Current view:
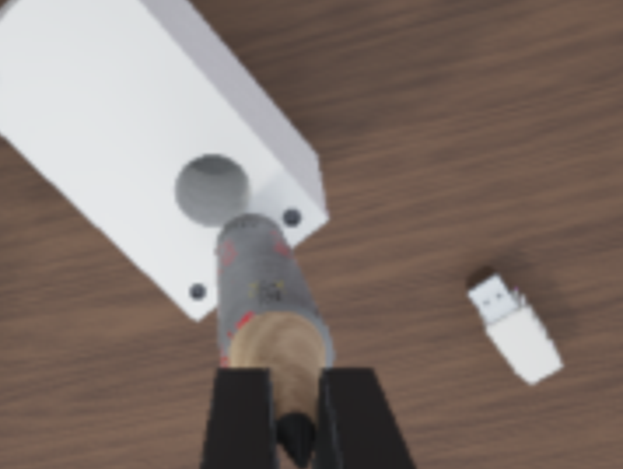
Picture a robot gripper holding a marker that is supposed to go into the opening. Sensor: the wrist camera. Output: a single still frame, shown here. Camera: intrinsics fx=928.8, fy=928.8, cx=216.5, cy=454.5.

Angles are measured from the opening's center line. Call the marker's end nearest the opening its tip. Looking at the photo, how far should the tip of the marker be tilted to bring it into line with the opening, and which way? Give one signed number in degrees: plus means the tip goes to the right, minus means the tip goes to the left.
1.7°
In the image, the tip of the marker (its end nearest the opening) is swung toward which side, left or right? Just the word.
left
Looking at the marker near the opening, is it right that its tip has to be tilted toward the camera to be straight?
Yes
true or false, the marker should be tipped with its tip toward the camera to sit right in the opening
true
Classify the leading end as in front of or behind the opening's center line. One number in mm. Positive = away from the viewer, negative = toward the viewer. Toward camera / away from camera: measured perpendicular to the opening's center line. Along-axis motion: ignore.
11.4
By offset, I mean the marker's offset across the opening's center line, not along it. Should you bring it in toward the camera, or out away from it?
In toward the camera
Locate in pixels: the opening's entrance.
(212, 191)
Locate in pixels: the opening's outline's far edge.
(213, 227)
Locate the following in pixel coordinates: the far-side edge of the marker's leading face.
(251, 281)
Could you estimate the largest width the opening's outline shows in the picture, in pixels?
78
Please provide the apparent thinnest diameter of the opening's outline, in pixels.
73
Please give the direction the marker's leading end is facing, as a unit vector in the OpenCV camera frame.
[-0.01, -0.40, 0.92]
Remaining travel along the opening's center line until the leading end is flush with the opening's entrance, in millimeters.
4.2 mm
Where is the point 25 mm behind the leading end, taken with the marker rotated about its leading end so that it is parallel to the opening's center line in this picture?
(253, 310)
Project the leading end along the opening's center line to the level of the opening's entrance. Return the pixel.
(250, 241)
